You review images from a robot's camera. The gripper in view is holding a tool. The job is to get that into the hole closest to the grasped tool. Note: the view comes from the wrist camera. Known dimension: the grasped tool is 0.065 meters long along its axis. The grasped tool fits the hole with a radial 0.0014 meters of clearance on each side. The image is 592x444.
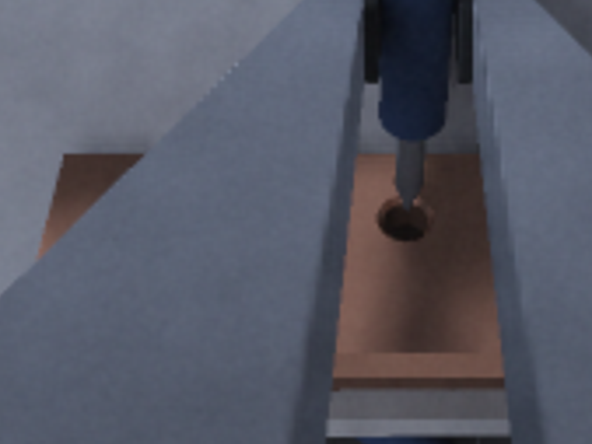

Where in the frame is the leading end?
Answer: [407, 209]
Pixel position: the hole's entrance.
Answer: [405, 218]
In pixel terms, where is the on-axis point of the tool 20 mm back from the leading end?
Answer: [412, 125]
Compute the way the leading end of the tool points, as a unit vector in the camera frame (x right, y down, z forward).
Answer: [-0.04, 0.73, 0.68]
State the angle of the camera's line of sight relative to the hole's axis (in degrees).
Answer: 36
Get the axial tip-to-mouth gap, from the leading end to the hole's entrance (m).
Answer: 0.002
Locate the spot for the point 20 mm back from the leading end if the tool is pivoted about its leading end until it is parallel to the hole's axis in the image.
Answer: [406, 125]
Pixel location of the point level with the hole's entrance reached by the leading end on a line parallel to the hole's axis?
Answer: [407, 218]
